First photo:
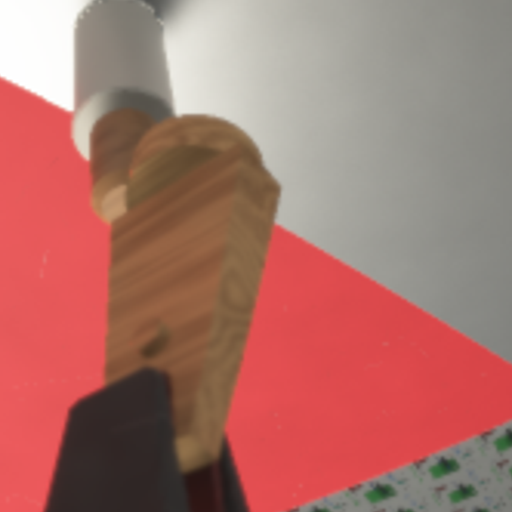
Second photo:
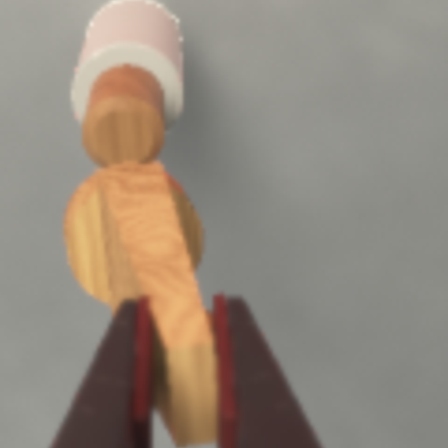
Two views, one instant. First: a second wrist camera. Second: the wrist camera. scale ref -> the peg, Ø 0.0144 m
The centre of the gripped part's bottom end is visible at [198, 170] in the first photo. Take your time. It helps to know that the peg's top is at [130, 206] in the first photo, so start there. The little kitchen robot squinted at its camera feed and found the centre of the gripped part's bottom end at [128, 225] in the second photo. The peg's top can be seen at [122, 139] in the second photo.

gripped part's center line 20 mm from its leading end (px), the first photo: [189, 243]
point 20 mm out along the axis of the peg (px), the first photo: [135, 286]
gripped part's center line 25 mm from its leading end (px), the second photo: [149, 279]
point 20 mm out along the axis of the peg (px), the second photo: [117, 184]
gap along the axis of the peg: 2 mm
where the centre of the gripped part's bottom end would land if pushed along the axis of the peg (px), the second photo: [129, 219]
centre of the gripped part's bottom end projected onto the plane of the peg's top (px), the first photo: [197, 162]
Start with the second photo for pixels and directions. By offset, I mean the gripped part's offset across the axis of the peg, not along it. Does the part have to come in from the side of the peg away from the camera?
Yes
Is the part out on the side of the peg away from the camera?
Yes
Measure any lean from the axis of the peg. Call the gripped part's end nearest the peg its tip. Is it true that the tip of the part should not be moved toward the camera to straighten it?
No
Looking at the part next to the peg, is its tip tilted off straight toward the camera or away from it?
Its tip is tilted off away from the camera.
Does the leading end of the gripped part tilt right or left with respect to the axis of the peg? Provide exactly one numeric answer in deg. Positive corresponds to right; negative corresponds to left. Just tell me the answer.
-9
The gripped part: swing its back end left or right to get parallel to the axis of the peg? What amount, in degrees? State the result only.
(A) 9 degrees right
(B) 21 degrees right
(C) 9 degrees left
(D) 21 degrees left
C
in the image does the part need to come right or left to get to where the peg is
left
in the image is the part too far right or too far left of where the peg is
too far right
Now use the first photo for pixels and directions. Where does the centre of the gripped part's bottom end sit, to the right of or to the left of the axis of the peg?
right
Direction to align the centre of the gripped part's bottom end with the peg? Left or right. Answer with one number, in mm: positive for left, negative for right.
+13
